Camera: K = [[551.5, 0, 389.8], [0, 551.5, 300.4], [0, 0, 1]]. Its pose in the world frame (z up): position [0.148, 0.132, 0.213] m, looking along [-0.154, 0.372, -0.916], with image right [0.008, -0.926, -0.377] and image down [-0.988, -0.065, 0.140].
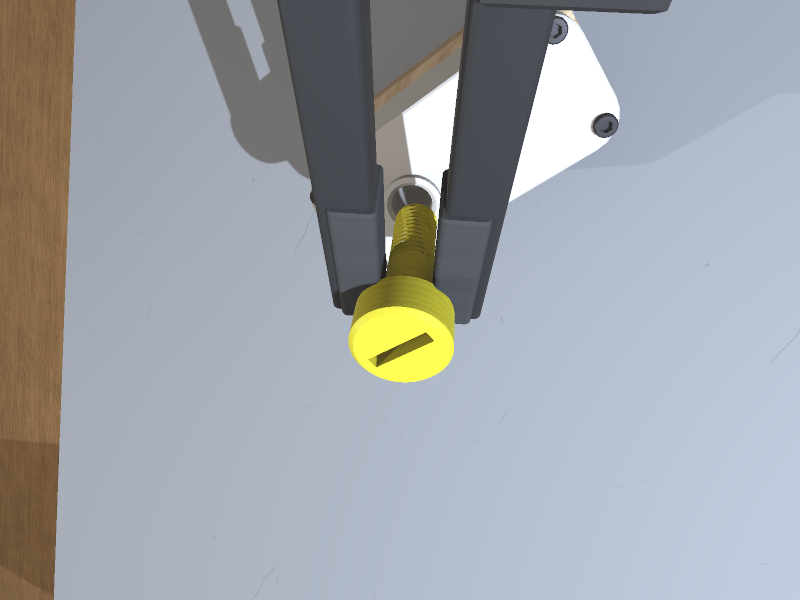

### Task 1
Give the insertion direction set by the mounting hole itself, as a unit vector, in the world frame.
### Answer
[0.43, 0.26, -0.87]

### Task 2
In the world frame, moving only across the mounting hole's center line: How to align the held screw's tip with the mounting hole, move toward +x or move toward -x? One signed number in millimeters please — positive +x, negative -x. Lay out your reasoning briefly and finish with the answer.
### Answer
Move to the right ≈ -1.9 mm, along [-0.12, -0.93, -0.34]
Move further from the camera ≈ 0.0 mm, along [-0.90, 0.25, -0.37]
x: -1.9 × -0.12 + 0.0 × -0.9 = 0.2 mm
Final answer: 0.2

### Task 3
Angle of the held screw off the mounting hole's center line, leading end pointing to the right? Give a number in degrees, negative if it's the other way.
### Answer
0

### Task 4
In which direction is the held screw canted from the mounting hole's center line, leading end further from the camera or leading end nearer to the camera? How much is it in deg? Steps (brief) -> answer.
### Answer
Leading end at (416, 220)
50 mm back along its center line: (400, 345)
If it were straight, that would be at (403, 326)
The difference has a component of 20.8 px further from the camera
At about 3.72 px/mm, that's 20.8 / 3.72 = 5.6 mm
Its rear end leans asin(5.6 / 50) = 6° that way, so its leading end points nearer to the camera
Final answer: Nearer, 6 deg

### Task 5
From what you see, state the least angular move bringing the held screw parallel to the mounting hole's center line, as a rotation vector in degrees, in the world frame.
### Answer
[1, 6, 2]

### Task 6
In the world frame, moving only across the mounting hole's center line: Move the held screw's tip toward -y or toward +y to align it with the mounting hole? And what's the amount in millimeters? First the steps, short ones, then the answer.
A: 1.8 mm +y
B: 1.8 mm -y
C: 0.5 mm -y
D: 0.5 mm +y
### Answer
Move to the right ≈ -1.9 mm, along [-0.12, -0.93, -0.34]
Move further from the camera ≈ 0.0 mm, along [-0.90, 0.25, -0.37]
y: -1.9 × -0.93 + 0.0 × 0.25 = 1.8 mm
Final answer: A

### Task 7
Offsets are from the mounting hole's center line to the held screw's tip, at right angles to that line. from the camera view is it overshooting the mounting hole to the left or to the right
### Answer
to the right

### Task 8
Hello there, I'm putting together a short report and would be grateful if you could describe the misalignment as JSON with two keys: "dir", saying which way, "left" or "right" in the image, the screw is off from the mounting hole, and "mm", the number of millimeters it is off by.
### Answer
{"dir": "right", "mm": 1.9}

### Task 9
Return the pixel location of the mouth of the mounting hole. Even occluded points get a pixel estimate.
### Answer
(411, 206)

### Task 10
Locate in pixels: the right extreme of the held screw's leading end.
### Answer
(436, 223)

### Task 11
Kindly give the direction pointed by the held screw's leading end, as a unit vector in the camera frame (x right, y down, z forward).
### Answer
[0.10, -0.65, 0.75]

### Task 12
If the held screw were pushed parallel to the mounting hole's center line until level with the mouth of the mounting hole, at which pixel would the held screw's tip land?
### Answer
(418, 206)
